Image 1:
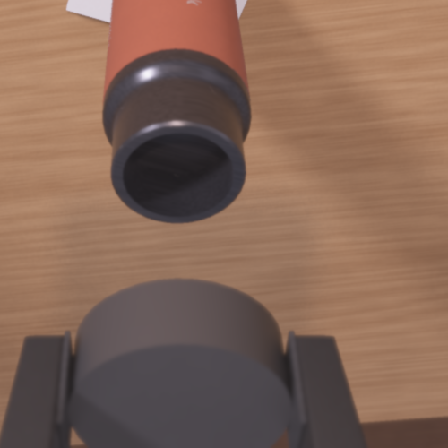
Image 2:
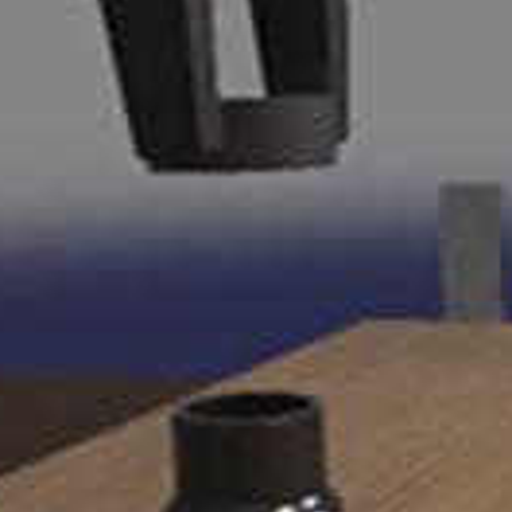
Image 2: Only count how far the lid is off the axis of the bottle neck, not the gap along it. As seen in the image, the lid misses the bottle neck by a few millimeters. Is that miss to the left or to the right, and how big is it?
To the right, 1.2 mm

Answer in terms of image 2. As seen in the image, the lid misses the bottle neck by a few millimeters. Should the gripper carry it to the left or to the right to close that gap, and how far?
To the left, 1.2 mm

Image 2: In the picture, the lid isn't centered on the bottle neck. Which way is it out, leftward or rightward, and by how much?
Rightward, 1.2 mm
